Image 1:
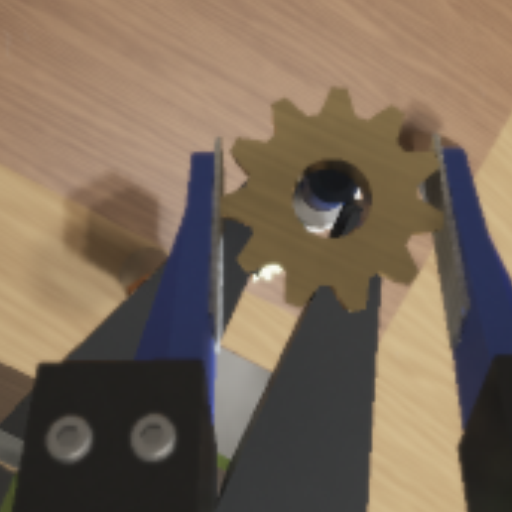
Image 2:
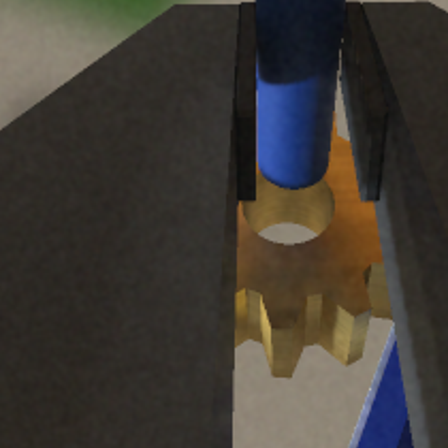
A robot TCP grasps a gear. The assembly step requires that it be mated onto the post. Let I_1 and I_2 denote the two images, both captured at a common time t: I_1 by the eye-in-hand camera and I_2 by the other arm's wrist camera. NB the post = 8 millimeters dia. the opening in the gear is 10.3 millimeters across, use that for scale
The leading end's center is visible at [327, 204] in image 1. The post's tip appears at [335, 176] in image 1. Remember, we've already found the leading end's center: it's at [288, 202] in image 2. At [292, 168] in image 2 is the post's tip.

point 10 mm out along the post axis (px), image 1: [340, 170]
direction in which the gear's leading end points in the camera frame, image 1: [0.01, 0.16, 0.99]
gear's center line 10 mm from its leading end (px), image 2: [287, 248]
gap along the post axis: 0.5 mm
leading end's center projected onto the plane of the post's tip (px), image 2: [288, 200]
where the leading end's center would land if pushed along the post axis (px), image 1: [327, 204]
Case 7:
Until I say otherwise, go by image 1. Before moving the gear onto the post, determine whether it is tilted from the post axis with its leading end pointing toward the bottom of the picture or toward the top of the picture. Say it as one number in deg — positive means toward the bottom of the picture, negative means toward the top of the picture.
1
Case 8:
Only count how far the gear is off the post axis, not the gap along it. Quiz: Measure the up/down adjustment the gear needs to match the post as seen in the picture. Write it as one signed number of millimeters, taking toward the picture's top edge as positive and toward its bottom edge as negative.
+4.1 mm
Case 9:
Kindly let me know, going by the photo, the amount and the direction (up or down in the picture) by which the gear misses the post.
Down, 4.1 mm
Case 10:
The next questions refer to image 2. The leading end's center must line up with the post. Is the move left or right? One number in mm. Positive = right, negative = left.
0.3
